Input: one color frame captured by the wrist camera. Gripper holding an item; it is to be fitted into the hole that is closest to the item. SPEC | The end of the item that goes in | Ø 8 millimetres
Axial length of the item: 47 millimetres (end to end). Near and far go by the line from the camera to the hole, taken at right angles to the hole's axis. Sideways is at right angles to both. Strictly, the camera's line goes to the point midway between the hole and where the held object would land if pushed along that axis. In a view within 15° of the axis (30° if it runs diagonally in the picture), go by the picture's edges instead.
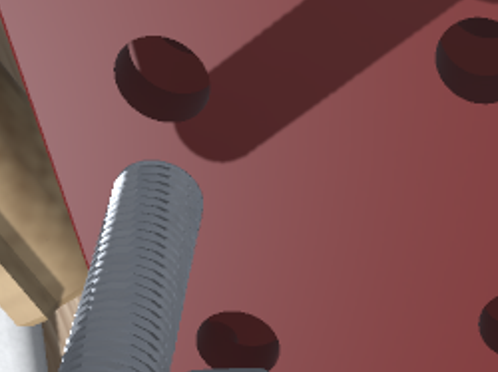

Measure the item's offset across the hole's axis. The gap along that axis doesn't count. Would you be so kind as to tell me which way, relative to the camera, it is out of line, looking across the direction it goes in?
Away from the camera

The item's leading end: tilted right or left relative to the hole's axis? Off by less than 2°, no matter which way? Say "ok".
left

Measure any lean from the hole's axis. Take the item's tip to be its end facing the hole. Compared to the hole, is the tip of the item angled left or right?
Left.

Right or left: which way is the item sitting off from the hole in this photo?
right

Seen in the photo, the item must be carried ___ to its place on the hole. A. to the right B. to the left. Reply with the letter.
B

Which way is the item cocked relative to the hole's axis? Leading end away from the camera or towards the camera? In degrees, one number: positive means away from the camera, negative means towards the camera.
-1

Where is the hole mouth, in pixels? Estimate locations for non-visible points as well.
(162, 80)

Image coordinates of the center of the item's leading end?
(159, 196)

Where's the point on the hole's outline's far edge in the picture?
(147, 117)

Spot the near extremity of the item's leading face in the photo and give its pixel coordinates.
(173, 163)

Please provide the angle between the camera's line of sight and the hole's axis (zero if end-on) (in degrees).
28°

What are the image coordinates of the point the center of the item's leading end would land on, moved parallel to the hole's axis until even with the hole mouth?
(173, 161)

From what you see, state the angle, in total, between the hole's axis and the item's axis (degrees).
4°
